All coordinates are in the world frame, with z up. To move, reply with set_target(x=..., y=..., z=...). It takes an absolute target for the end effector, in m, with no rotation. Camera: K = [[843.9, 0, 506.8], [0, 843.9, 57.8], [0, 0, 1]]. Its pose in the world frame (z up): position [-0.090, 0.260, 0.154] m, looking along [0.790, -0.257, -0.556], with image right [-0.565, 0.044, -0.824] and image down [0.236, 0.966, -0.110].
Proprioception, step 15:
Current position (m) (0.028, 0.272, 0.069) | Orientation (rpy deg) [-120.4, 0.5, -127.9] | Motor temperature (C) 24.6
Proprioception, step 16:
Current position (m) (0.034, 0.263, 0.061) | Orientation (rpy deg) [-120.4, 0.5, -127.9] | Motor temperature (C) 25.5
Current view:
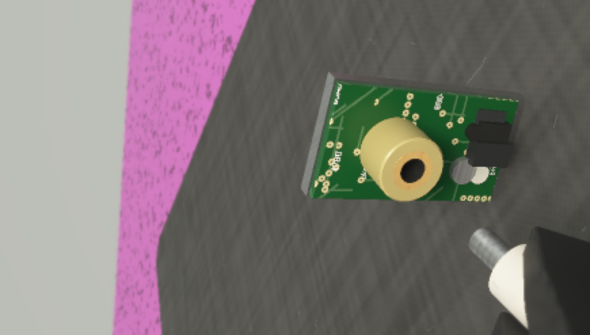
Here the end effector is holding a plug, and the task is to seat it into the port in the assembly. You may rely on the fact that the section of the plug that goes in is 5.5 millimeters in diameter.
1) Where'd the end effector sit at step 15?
(0.028, 0.272, 0.069)
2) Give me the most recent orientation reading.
[-120.4, 0.5, -127.9]
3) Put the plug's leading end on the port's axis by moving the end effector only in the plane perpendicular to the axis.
set_target(x=0.034, y=0.263, z=0.062)
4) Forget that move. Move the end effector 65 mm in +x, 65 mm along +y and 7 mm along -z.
set_target(x=0.099, y=0.328, z=0.054)
